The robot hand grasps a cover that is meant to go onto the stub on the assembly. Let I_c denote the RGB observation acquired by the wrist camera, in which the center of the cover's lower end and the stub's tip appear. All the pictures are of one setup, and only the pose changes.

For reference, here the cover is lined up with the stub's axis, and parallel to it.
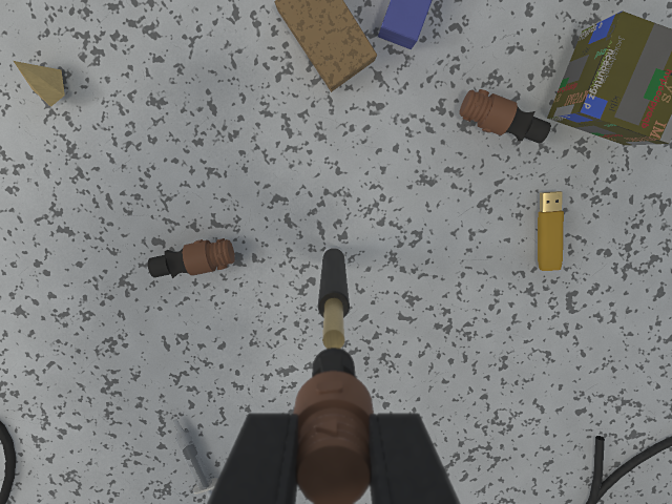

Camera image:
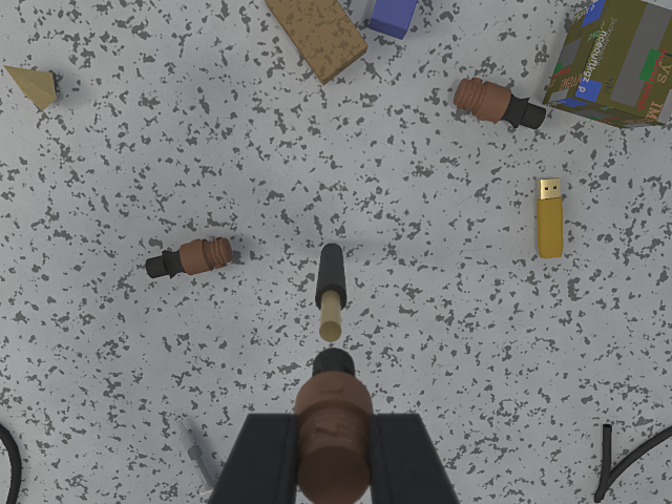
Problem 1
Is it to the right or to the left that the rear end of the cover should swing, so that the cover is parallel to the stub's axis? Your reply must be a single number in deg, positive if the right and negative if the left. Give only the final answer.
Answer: 0

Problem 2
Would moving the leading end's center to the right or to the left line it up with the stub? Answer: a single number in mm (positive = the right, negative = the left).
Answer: -1.2
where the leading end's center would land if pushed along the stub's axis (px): [333, 341]

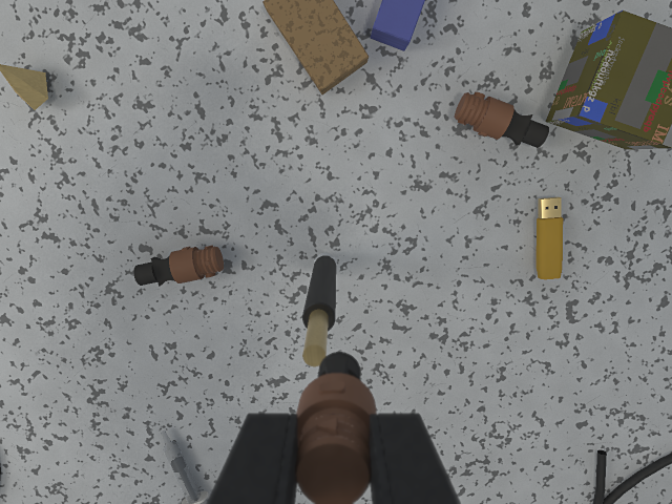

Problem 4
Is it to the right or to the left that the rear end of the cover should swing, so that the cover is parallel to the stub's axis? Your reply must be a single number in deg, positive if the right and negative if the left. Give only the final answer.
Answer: 2

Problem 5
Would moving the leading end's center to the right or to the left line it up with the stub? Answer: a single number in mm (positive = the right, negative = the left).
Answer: -8.4
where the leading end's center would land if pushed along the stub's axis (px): [339, 355]
